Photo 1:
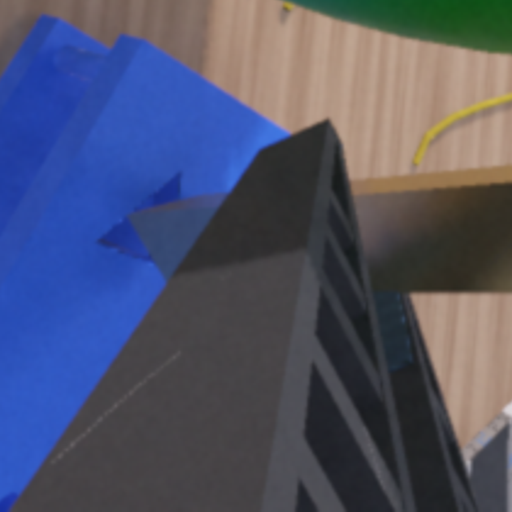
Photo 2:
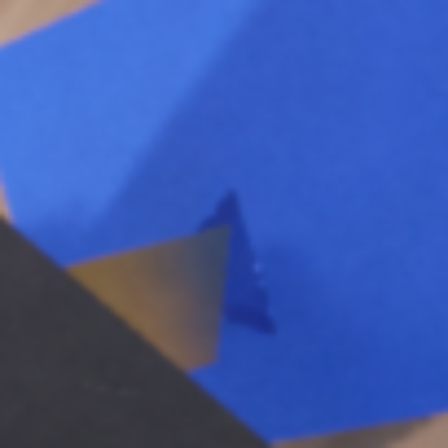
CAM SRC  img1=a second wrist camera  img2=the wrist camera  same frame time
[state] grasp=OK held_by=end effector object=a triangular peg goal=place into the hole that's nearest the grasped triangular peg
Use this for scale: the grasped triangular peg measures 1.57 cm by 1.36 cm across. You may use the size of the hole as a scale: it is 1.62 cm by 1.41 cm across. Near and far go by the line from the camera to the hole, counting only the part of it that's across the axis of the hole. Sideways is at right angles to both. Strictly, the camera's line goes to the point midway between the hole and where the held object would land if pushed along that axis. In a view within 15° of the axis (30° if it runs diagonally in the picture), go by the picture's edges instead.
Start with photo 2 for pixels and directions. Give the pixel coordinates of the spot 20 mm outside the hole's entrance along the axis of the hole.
[117, 301]
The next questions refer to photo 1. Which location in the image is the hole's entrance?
[151, 228]
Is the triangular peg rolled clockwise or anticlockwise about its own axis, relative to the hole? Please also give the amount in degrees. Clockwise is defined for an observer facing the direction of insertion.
clockwise, 31 deg
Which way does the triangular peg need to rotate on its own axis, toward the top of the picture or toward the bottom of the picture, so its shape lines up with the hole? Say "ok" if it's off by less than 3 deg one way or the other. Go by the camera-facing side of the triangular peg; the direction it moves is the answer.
down
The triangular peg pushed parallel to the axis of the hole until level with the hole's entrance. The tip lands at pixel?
[151, 227]
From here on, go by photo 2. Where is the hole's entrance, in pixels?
[216, 273]
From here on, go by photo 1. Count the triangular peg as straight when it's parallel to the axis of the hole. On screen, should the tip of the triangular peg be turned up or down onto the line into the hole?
up
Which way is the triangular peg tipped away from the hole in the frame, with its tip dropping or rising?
dropping
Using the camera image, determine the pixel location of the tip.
[163, 234]
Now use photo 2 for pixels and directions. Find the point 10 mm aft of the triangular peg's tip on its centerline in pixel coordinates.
[127, 297]
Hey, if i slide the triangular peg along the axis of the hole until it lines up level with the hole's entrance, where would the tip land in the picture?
[215, 272]
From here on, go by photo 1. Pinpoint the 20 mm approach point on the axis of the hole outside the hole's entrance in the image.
[228, 270]
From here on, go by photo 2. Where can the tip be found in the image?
[200, 277]
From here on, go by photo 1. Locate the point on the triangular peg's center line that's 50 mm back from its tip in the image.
[442, 216]
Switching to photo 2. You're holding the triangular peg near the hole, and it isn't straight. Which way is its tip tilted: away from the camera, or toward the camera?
toward
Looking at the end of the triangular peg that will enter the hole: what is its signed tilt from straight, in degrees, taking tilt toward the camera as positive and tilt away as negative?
20°
